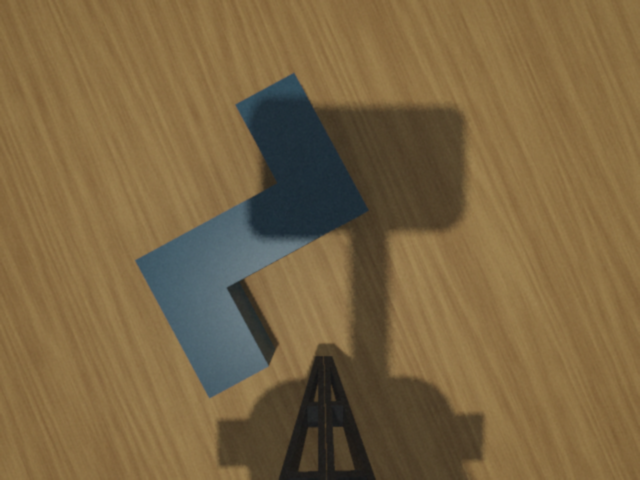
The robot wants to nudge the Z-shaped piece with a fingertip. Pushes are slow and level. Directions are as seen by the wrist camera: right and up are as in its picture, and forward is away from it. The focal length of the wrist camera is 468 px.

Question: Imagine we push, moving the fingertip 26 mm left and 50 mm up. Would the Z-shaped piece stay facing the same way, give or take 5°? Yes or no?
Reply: Yes

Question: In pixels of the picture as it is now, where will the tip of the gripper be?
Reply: (254, 228)

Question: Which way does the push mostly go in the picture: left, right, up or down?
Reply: up
